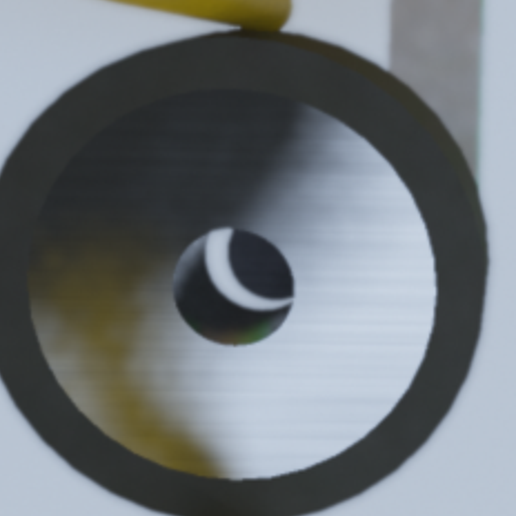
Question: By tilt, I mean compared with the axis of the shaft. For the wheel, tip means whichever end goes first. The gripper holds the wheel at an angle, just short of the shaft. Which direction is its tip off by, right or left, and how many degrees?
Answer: Left, 2 degrees
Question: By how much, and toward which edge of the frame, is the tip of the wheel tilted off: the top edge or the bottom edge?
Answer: 10° toward the top edge
